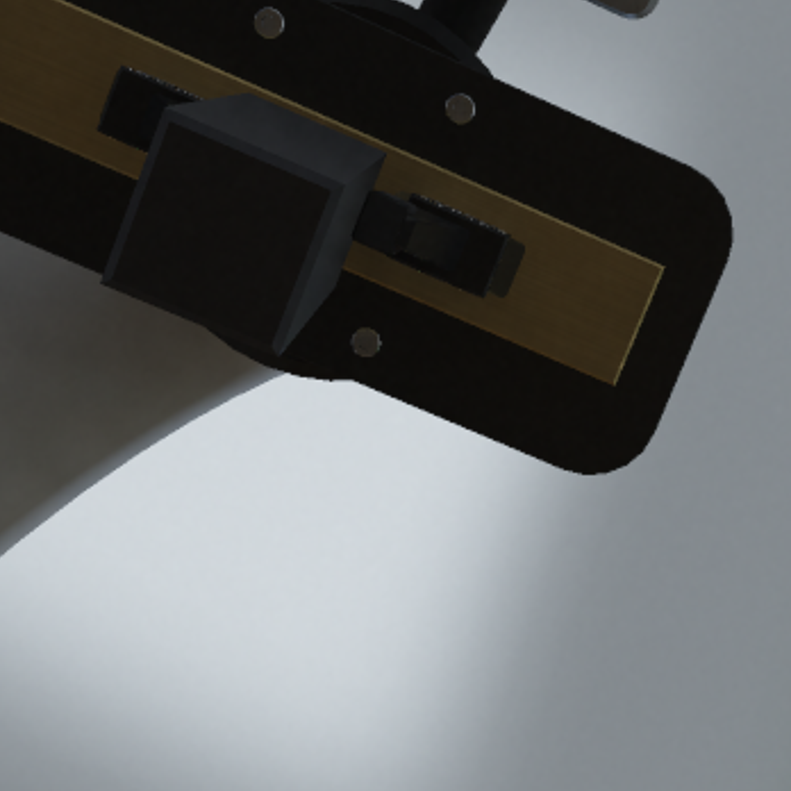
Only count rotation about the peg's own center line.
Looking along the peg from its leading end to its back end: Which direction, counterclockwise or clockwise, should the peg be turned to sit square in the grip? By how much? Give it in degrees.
0°
